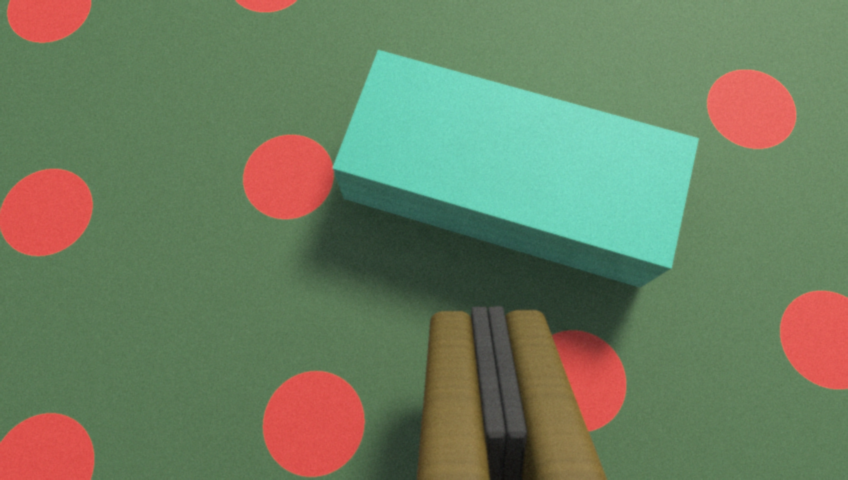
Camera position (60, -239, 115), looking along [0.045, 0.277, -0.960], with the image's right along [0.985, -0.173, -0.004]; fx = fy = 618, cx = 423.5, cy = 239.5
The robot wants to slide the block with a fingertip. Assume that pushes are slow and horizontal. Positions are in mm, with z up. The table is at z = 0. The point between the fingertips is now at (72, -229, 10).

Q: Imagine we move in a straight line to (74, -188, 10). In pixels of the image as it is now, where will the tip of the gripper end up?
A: (450, 127)

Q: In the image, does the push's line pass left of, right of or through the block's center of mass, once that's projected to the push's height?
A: Left of it

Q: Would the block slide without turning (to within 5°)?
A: No.
